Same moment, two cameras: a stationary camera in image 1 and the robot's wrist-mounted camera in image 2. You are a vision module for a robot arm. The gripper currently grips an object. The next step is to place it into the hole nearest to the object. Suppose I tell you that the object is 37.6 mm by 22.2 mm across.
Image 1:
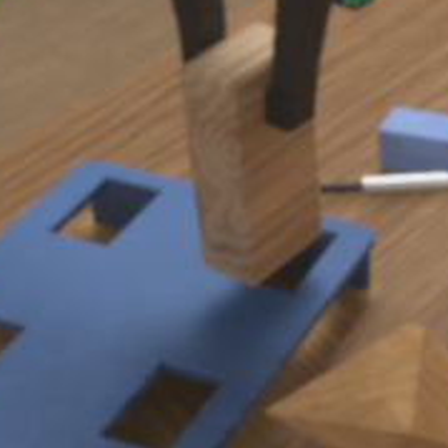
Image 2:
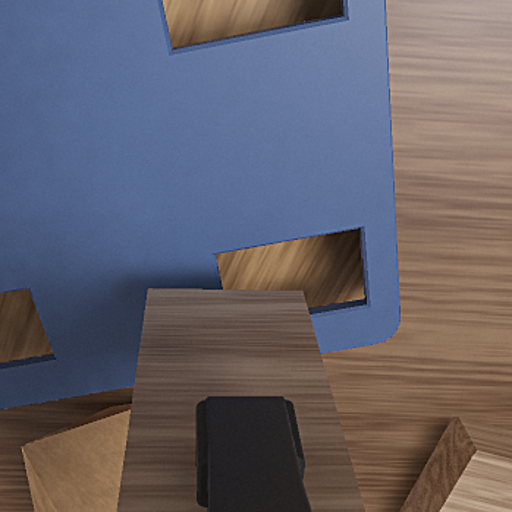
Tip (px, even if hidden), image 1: [264, 252]
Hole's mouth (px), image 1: [287, 254]

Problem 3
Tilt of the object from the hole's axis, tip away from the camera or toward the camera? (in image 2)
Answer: Away
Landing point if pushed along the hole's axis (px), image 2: [222, 298]

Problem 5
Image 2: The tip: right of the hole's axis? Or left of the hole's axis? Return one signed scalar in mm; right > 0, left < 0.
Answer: -20
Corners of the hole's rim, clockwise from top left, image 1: [282, 219], [338, 233], [292, 291], [233, 276]
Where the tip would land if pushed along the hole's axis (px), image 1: [265, 285]

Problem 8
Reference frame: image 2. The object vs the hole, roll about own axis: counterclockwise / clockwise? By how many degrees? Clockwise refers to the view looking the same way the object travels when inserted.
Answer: Clockwise, 12°

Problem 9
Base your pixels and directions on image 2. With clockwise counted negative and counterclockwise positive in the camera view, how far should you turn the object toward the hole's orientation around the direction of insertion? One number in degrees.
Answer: +12°

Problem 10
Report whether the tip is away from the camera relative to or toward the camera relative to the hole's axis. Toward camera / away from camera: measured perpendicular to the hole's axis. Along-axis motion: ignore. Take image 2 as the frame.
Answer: Away

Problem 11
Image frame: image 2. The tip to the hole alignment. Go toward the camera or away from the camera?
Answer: Toward
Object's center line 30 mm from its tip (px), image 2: [228, 394]

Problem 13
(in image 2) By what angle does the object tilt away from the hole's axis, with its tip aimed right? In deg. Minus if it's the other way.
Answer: 0
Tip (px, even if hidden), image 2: [224, 327]
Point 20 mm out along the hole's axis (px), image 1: [285, 211]
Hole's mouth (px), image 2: [293, 281]
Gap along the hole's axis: 15 mm
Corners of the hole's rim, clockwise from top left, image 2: [215, 255], [361, 229], [367, 306], [230, 330]
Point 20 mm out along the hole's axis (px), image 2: [303, 319]
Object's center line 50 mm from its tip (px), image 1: [252, 134]

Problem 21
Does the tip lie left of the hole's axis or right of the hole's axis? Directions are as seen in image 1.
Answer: Left

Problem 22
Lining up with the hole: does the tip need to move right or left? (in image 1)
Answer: Right

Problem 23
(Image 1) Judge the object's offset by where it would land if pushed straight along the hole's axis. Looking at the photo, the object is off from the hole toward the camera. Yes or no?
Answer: Yes

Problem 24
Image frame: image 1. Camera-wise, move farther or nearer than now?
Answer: Farther

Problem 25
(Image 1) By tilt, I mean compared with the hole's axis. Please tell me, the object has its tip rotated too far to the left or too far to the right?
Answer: Too far to the right.

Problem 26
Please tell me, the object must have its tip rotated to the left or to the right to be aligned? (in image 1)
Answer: To the left.

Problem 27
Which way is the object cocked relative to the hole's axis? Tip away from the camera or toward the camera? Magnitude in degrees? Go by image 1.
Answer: Toward, 1°
